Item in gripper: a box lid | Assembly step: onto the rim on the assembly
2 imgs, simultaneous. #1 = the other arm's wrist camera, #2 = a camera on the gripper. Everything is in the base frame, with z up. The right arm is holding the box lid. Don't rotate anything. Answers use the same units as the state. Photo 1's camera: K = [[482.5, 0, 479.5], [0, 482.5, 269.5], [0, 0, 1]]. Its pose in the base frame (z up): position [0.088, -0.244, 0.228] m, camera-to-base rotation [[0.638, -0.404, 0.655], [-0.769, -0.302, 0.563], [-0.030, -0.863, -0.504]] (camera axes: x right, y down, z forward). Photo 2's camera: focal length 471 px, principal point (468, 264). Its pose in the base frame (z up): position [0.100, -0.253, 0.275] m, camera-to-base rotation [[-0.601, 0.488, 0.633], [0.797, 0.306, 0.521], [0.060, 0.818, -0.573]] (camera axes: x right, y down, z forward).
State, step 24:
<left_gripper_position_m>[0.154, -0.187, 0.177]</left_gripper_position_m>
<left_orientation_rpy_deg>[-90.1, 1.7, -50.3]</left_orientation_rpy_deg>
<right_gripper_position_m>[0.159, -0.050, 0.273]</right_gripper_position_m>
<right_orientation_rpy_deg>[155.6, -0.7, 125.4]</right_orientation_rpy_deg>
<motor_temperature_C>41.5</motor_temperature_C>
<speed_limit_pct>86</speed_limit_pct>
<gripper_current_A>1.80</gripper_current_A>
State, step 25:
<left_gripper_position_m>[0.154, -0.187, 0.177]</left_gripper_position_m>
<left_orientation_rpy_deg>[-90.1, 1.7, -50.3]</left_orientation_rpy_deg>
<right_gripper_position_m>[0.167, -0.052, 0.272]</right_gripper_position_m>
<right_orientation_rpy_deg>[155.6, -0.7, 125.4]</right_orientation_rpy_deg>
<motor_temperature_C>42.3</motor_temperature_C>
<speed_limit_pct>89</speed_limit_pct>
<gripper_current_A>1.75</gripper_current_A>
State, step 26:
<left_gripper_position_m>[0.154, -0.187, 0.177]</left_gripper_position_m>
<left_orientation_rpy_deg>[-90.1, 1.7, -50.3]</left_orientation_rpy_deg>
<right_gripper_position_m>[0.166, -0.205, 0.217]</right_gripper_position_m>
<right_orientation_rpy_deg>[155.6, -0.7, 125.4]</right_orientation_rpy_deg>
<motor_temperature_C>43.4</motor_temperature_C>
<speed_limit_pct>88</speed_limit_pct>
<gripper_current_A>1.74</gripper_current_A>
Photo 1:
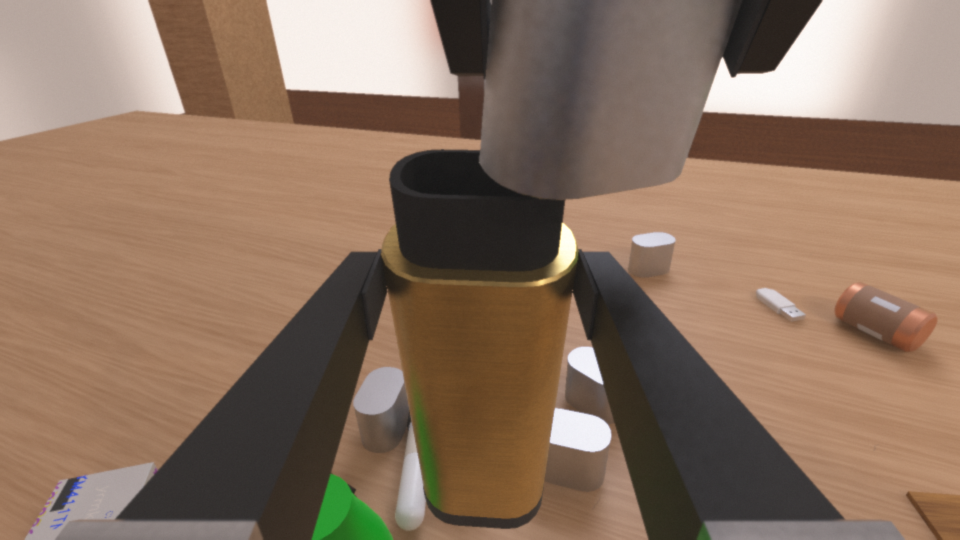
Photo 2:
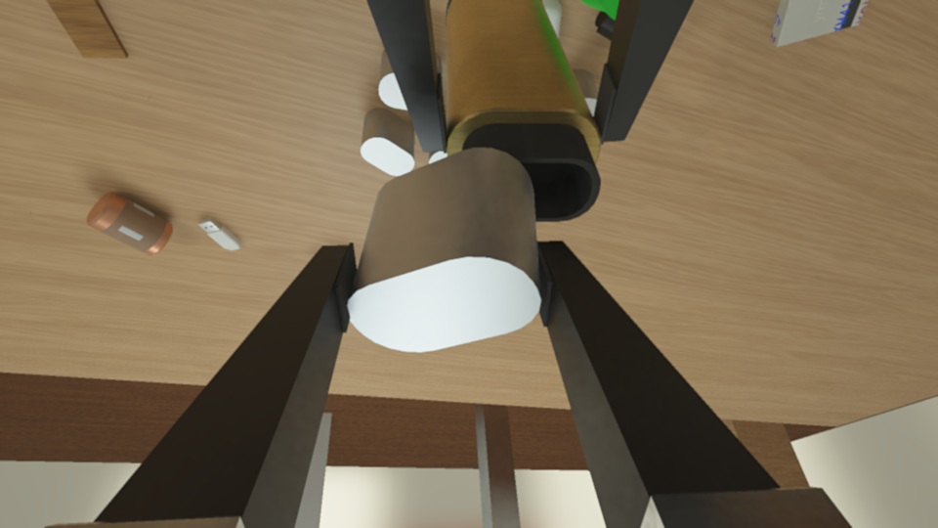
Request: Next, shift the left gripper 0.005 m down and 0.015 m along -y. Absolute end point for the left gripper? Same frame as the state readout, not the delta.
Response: [0.154, -0.202, 0.172]
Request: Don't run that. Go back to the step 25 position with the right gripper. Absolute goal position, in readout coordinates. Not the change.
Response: [0.167, -0.052, 0.272]
